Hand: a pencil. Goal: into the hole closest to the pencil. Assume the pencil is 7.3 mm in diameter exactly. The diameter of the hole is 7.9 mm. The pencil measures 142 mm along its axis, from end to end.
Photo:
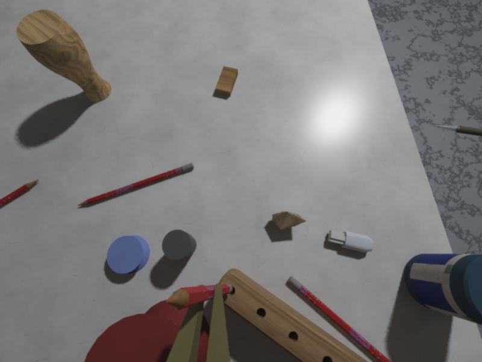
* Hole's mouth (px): [230, 290]
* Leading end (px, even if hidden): [228, 288]
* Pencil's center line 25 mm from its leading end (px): [224, 289]
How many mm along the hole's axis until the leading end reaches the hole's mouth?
Hard to tell when looking along the axis: roughly 3 to 28 mm. A look from the side would settle it.
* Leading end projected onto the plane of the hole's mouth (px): [229, 287]
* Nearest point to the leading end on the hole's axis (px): [229, 292]
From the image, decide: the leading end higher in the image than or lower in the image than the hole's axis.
Higher
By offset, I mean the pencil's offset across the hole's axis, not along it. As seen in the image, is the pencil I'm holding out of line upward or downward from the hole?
upward
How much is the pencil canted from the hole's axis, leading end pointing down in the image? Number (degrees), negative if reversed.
6
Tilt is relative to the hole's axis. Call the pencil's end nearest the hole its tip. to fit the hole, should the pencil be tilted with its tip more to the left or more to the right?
left
